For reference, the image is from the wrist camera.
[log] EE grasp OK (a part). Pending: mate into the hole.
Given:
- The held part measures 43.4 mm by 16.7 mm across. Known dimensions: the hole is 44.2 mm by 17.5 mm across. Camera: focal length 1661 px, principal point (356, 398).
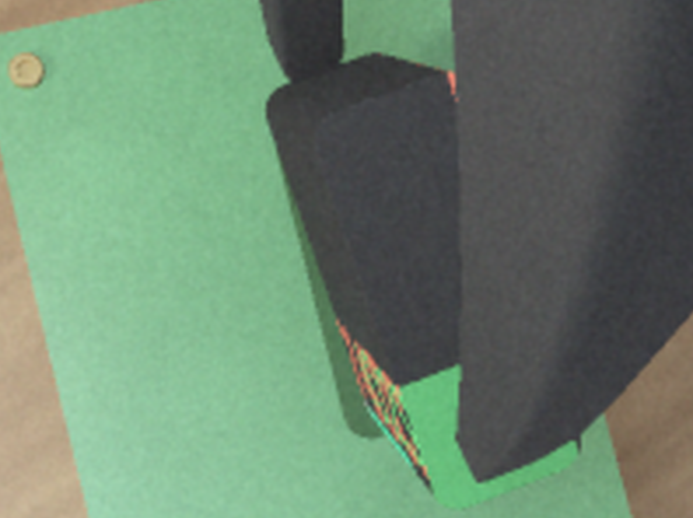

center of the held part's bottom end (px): (383, 243)
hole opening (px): (374, 257)
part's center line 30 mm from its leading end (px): (444, 292)
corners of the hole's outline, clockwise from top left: (264, 104), (398, 74), (485, 411), (350, 444)
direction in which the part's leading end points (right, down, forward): [-0.19, -0.25, 0.95]
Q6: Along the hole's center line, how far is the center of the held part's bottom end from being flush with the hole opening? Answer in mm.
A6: Can't tell exactly from nearly end-on: roughly 3 to 25 mm. A side view would settle it.
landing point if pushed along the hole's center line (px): (375, 257)
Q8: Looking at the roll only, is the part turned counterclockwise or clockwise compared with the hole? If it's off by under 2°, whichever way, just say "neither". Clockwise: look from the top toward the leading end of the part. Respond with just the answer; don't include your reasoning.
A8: counterclockwise
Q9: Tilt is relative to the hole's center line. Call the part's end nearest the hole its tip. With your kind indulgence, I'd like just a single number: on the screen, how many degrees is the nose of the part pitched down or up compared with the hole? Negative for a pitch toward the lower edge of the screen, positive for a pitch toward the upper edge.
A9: +20°
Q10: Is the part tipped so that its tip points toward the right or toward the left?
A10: Its tip points toward the left.
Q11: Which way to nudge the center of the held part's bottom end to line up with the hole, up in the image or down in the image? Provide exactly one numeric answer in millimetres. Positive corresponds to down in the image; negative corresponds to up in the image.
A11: -0.1
